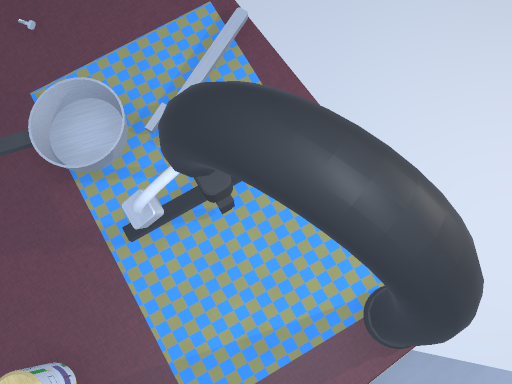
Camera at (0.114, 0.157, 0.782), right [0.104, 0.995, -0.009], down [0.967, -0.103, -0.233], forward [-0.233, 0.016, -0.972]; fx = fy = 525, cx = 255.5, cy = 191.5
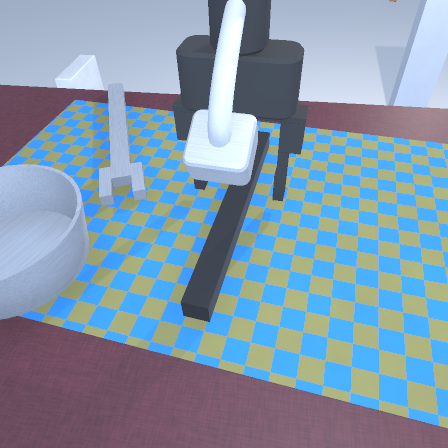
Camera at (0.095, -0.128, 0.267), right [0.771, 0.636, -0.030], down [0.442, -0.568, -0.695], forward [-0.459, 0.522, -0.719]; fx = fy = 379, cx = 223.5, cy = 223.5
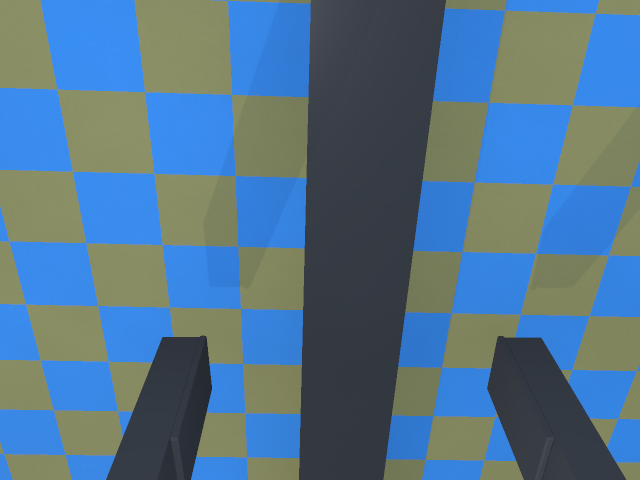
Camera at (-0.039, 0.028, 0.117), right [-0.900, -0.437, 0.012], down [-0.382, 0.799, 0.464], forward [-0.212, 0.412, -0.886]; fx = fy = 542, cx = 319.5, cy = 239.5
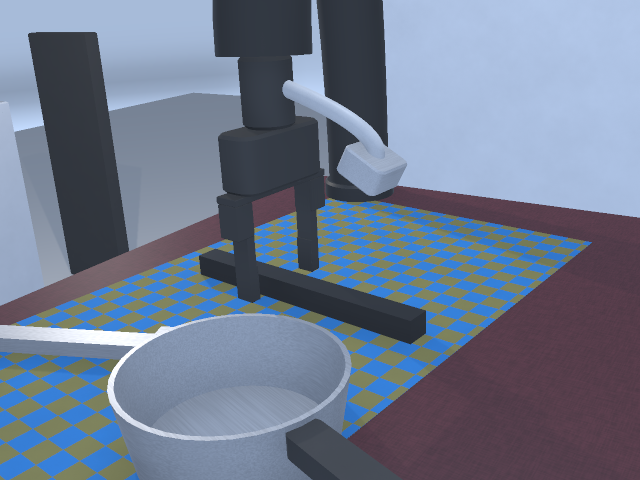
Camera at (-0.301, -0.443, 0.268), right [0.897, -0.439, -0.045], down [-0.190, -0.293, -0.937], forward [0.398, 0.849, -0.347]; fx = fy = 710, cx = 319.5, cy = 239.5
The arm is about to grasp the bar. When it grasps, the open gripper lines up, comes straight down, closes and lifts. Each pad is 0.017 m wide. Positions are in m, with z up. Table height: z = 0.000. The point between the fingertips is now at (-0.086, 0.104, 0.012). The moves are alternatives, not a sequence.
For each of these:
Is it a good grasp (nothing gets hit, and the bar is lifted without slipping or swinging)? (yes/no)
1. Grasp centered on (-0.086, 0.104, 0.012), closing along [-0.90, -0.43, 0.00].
yes
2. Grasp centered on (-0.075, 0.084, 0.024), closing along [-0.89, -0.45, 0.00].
no
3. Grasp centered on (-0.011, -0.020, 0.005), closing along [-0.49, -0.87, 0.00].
no
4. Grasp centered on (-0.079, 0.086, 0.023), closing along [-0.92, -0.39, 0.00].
no
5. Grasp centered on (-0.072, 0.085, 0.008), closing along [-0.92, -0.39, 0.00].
yes
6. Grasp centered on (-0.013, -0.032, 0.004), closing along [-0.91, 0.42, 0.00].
no
